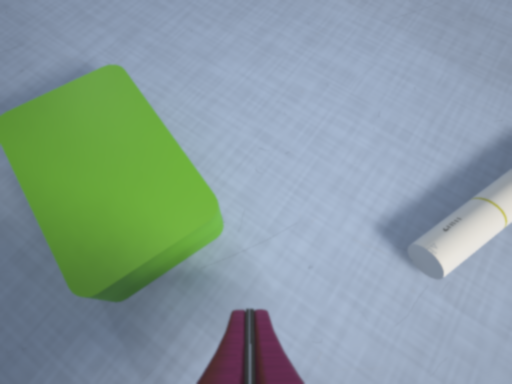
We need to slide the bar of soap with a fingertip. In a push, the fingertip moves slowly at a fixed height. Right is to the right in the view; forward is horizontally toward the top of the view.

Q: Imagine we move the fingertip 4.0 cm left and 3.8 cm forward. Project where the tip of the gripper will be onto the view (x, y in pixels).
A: [143, 203]

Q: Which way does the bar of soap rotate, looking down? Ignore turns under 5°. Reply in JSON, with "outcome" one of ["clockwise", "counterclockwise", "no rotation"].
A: {"outcome": "no rotation"}

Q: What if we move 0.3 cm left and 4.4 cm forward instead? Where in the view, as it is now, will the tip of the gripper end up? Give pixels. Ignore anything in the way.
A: [243, 191]
